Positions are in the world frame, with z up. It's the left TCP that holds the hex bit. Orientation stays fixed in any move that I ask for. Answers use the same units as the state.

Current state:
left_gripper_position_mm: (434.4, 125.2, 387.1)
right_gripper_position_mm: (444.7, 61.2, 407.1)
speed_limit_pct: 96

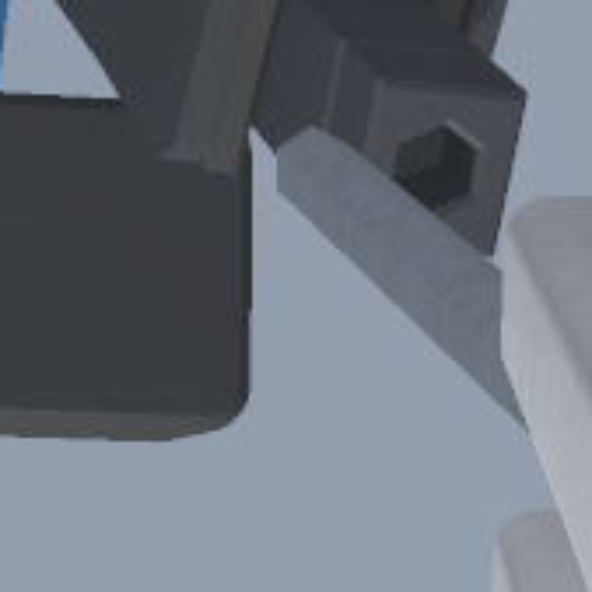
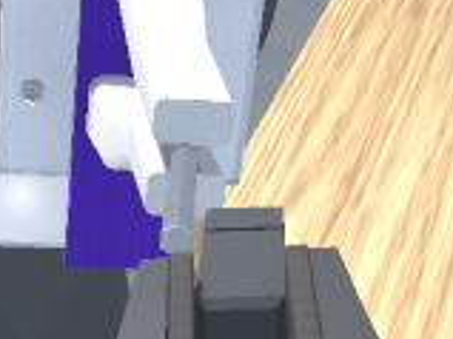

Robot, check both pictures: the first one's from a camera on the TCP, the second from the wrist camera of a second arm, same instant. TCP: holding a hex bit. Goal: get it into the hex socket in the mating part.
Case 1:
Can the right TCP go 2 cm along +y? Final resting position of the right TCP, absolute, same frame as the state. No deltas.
(444.7, 81.2, 407.1)
